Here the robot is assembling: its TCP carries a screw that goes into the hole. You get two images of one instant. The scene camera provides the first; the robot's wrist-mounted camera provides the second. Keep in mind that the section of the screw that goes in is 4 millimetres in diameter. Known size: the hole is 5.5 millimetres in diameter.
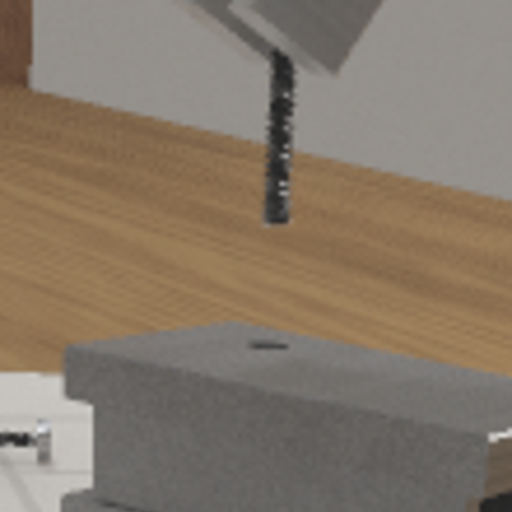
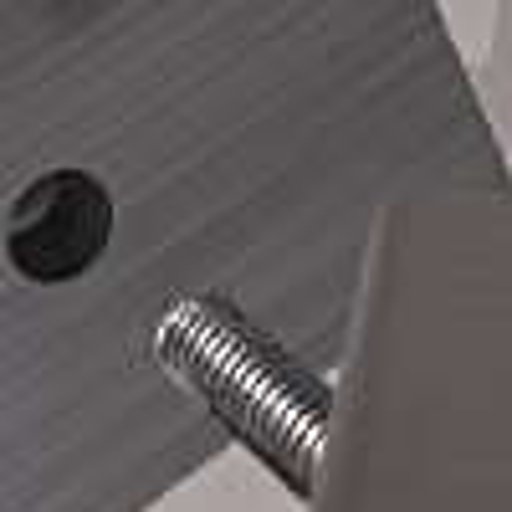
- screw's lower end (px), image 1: [275, 224]
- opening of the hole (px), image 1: [267, 345]
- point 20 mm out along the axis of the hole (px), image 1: [275, 192]
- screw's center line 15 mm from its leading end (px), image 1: [281, 105]
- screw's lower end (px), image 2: [195, 332]
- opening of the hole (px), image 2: [60, 226]
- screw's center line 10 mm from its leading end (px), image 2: [296, 424]
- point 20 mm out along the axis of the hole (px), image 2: [233, 383]
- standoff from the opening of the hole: 16 mm
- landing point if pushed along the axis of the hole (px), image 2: [61, 212]
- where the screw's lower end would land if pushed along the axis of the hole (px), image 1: [269, 346]
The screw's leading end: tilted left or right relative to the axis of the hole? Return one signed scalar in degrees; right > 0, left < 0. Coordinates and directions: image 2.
0
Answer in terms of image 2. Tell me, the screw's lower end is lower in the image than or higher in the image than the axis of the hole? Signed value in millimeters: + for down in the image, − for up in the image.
-1
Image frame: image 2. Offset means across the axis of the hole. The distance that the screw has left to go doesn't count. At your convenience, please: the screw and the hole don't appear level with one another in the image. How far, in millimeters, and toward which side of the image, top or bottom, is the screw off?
Toward the top, 1 mm
